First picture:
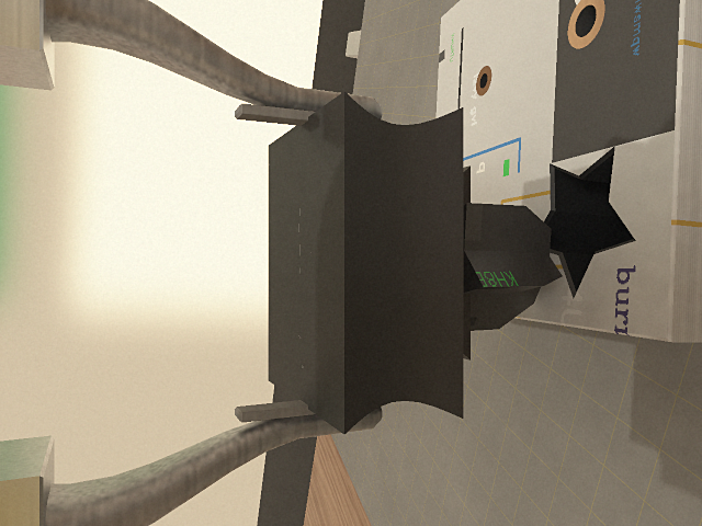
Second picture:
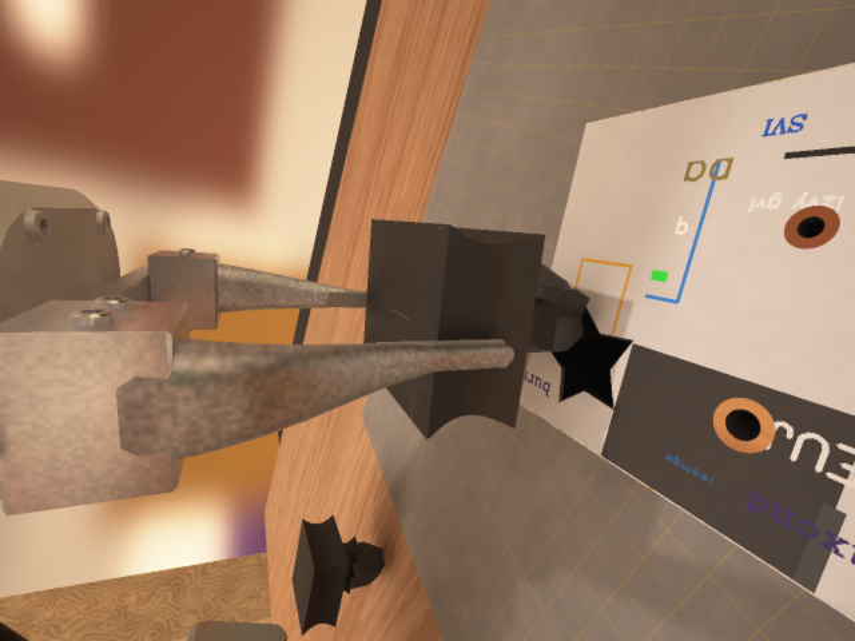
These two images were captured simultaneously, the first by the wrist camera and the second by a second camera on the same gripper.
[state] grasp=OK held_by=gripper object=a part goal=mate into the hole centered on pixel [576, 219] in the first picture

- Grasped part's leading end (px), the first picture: (533, 262)
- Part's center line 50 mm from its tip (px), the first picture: (348, 262)
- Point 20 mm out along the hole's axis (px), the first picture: (499, 211)
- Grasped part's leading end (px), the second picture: (568, 311)
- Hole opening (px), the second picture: (584, 359)
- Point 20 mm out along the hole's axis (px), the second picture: (536, 356)
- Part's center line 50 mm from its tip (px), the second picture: (430, 310)
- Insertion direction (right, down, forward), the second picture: [0.88, 0.09, 0.47]
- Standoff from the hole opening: 1.2 mm
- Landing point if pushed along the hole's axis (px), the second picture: (571, 311)
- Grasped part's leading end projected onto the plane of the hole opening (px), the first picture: (538, 263)
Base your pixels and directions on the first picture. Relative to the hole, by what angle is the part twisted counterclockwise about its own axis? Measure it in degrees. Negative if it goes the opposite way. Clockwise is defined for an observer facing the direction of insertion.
0
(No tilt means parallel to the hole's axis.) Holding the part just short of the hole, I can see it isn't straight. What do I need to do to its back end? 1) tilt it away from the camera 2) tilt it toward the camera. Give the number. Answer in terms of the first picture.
1
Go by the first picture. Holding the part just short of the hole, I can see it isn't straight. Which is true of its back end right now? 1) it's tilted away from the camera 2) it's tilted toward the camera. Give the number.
2
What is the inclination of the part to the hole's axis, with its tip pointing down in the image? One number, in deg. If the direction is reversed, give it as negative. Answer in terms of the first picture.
-3
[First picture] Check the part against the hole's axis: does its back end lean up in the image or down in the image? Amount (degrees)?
Down, 3°
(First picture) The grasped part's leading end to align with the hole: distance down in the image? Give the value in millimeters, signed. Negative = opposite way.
-11.0
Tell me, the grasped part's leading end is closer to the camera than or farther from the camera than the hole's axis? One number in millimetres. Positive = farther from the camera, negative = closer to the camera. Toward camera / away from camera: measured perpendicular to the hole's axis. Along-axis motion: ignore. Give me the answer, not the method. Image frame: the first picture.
+12.3
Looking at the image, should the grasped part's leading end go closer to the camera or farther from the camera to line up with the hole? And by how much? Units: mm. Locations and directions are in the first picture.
Closer, 12.3 mm
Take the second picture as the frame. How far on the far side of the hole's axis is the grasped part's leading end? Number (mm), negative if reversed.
+7.1
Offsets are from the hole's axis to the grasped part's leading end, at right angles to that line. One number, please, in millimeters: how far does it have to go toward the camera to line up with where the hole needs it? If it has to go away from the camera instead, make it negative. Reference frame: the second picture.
+7.1 mm
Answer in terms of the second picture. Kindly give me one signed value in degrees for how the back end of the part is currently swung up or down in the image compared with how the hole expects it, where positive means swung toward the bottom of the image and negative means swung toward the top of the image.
+5°
